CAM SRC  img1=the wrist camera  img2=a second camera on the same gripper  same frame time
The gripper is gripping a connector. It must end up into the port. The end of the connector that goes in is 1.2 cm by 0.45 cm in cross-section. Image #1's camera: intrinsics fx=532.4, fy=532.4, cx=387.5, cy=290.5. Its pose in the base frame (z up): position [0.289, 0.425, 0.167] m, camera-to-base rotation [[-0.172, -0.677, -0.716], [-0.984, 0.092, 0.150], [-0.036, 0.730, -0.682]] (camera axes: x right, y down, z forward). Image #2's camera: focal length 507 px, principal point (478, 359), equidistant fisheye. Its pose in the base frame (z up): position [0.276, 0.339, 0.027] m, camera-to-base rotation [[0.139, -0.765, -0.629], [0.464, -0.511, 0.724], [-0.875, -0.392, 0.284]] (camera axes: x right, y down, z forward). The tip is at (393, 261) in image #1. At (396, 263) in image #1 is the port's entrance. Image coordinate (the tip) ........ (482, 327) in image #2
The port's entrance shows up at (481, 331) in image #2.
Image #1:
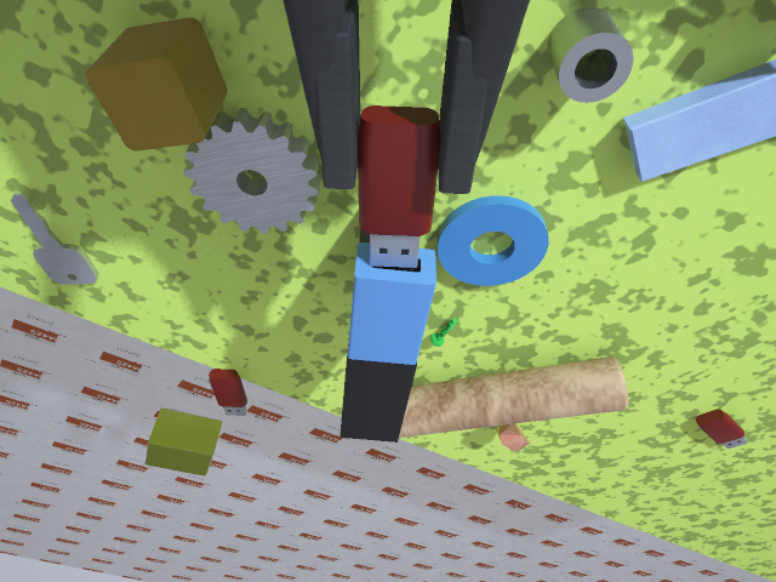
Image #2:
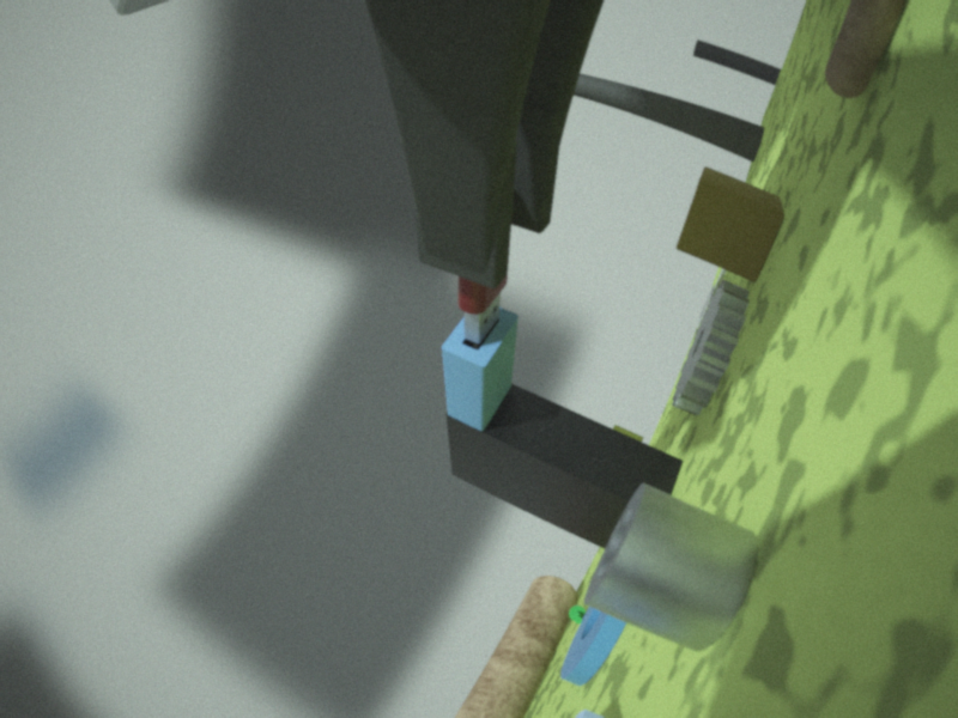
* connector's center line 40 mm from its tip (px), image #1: (399, 120)
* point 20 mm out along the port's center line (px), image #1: (406, 200)
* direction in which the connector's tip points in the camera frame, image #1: [-0.02, 0.66, 0.75]
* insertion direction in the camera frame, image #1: [-0.11, 0.68, 0.73]
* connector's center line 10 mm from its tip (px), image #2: (483, 300)
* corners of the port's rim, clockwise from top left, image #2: (483, 312), (500, 319), (478, 351), (461, 343)
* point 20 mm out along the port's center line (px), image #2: (481, 278)
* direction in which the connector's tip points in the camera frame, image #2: [-0.02, 0.66, 0.75]
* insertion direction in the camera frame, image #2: [-0.01, 0.59, 0.80]
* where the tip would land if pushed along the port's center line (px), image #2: (482, 329)
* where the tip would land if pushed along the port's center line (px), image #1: (393, 263)

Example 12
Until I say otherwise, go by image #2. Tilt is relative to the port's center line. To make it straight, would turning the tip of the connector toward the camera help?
No

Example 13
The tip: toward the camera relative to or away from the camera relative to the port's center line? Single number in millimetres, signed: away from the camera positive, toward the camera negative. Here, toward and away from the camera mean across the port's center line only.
+0.7

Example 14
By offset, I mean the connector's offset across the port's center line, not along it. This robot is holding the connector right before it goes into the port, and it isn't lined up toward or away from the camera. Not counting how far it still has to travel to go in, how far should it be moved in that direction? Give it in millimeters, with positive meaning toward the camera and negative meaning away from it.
+0.7 mm

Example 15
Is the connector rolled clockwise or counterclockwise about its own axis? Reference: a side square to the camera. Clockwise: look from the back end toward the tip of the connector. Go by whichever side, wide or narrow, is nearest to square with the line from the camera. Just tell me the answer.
clockwise
